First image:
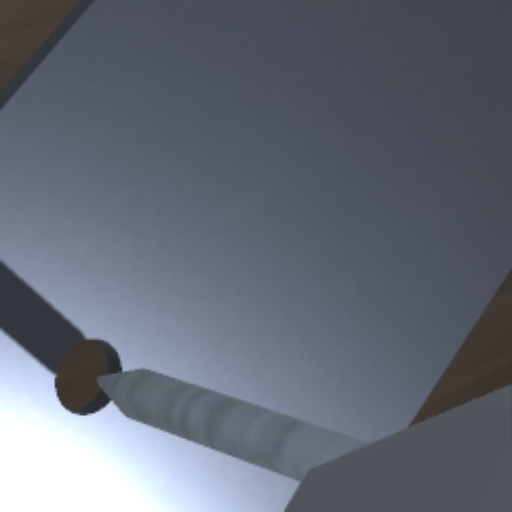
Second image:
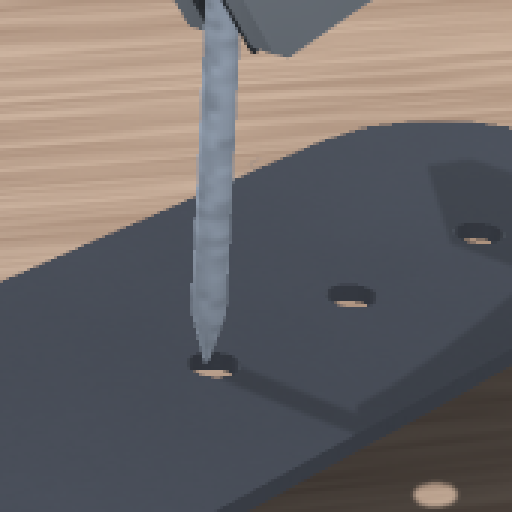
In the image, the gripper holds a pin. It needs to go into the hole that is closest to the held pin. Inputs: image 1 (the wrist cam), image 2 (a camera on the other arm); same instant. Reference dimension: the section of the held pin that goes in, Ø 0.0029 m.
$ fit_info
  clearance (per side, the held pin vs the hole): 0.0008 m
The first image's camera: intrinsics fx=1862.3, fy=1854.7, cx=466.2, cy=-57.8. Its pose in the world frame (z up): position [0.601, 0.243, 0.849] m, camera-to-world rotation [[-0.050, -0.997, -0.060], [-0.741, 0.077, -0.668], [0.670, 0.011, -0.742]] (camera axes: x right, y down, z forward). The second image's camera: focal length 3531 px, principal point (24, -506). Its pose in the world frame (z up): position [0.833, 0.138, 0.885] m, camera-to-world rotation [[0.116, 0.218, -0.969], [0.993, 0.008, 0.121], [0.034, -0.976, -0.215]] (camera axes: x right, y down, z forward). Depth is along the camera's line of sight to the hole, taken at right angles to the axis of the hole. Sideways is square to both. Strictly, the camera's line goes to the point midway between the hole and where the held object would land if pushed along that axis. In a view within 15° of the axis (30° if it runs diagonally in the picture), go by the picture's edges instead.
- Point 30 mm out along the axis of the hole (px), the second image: (230, 19)
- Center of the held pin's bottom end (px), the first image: (99, 380)
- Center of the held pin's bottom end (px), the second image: (206, 361)
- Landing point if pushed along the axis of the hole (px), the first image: (98, 379)
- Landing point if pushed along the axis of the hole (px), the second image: (206, 363)
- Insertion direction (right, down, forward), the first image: [-0.67, -0.01, 0.74]
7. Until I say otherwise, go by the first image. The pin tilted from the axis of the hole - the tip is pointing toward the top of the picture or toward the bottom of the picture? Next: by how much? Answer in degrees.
0°
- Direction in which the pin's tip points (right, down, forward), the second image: [-0.03, 0.98, 0.22]
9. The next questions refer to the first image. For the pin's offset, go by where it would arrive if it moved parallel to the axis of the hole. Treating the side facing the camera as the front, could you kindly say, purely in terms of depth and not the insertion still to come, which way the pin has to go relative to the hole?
Toward the front
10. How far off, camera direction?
0.7 mm too far from the camera.
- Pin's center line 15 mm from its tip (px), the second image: (214, 190)
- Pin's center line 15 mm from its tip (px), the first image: (247, 431)
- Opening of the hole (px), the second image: (213, 364)
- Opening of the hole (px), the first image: (88, 376)
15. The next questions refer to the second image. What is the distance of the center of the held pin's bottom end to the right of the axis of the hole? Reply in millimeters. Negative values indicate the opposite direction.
-0.7
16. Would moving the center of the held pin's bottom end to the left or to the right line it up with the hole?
Right
